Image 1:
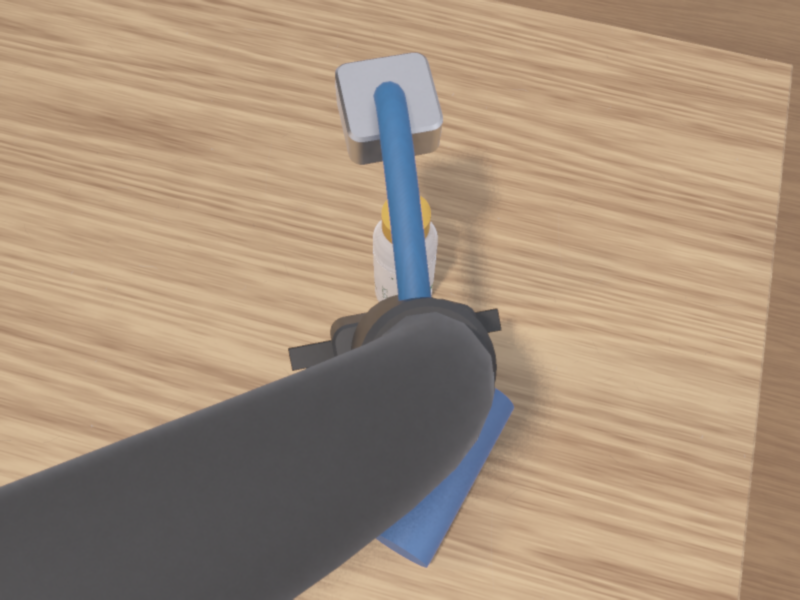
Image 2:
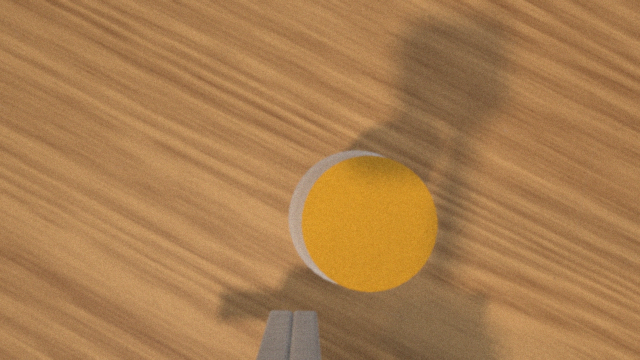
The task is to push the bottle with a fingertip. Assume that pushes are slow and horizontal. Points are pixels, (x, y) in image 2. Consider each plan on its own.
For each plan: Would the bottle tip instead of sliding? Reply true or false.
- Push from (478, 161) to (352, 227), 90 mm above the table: true
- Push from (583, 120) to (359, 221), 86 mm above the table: true
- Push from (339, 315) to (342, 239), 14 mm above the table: false
